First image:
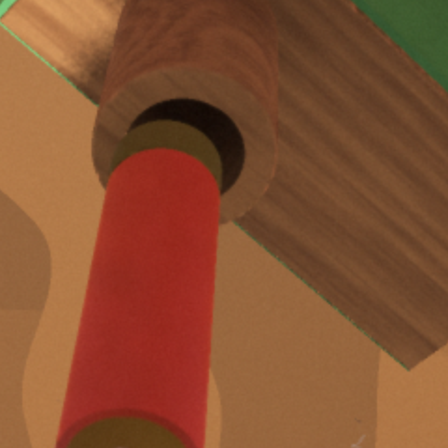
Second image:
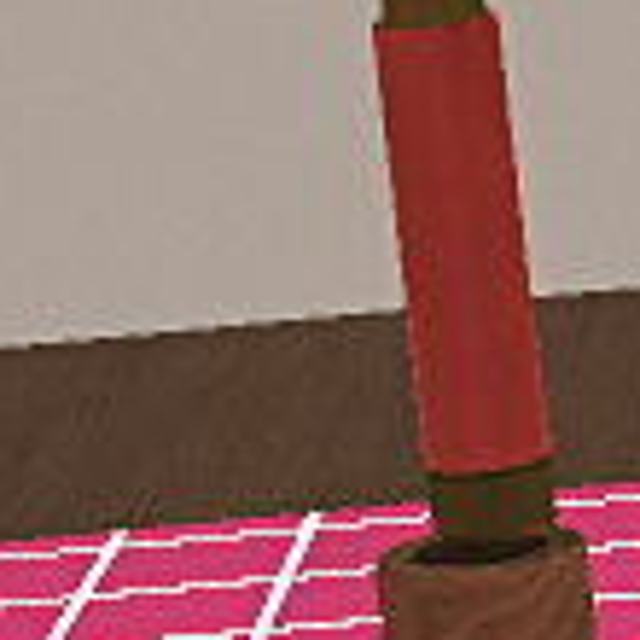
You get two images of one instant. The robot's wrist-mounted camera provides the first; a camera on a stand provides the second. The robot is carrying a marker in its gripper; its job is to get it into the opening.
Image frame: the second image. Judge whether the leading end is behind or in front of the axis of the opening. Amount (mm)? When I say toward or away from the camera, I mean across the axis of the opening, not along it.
In front, 0.6 mm

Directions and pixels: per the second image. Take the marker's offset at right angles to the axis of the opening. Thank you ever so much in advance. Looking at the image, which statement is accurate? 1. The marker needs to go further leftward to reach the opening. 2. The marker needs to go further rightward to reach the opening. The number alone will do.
1

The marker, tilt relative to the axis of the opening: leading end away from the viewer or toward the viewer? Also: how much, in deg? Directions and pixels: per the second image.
0°

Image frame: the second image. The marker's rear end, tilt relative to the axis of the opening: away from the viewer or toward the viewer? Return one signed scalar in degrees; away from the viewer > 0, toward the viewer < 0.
0
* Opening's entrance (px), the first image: (183, 153)
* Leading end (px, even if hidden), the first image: (166, 166)
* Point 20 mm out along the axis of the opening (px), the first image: (174, 232)
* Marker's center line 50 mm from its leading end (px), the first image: (136, 401)
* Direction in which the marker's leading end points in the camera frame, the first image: [0.09, -0.54, 0.84]
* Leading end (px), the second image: (496, 529)
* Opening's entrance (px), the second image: (479, 549)
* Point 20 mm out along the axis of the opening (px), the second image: (460, 382)
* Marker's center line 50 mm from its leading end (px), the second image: (445, 107)
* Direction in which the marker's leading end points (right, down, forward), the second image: [0.09, 0.97, 0.21]
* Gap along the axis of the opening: 2.2 mm
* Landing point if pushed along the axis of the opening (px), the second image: (498, 548)
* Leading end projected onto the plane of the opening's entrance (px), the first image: (167, 158)

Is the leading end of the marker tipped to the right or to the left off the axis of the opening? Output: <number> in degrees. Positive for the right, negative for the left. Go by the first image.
0

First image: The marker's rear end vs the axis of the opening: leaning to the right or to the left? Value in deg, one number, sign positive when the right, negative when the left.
0
